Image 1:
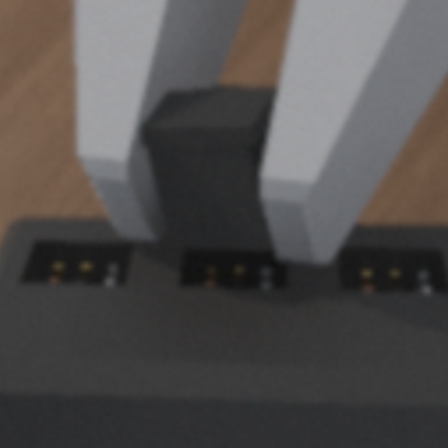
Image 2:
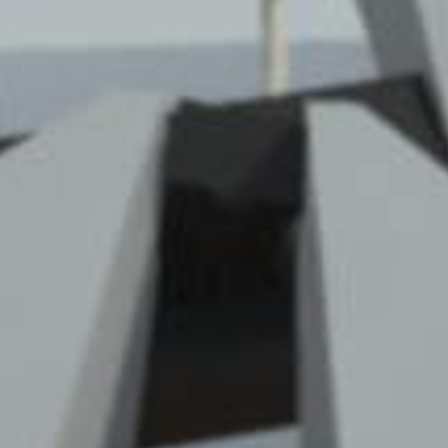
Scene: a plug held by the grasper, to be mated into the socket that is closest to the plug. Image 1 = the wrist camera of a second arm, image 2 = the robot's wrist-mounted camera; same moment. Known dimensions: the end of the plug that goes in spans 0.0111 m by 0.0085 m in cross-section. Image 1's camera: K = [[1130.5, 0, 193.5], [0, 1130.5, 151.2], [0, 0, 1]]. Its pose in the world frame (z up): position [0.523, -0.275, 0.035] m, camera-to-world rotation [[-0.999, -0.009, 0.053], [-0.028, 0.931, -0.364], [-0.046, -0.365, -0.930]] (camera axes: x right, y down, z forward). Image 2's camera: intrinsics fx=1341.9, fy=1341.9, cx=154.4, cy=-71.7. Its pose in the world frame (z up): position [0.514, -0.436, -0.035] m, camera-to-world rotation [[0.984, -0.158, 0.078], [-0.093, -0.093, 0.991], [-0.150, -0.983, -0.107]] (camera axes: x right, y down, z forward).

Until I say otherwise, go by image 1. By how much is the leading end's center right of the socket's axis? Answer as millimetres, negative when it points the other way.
0
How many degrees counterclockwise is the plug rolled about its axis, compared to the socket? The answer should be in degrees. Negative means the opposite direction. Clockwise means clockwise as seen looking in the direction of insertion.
-18
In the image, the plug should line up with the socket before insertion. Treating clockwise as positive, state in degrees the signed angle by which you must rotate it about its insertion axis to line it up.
-18°
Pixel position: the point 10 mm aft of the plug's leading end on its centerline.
[215, 145]
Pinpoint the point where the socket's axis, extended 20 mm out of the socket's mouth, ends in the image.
[234, 94]
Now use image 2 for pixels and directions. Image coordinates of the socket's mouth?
[214, 256]
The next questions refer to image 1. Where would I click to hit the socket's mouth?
[234, 265]
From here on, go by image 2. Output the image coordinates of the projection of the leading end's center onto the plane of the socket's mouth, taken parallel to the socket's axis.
[214, 256]
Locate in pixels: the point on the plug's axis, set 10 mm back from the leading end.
[232, 177]
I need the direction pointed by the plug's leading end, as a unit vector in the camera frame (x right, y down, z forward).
[-0.14, 0.68, 0.72]
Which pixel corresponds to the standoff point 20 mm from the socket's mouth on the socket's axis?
[211, 147]
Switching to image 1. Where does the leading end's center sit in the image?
[234, 229]
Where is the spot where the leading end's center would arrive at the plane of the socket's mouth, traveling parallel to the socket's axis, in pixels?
[234, 265]
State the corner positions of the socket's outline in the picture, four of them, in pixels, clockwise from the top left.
[184, 243], [287, 245], [287, 289], [177, 287]
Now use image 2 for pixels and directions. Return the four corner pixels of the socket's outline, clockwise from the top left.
[151, 226], [261, 208], [279, 287], [165, 306]
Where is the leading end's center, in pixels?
[213, 234]
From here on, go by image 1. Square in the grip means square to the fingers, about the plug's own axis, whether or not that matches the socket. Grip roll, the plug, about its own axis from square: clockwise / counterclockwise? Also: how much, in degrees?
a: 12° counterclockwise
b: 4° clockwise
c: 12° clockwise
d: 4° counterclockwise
b
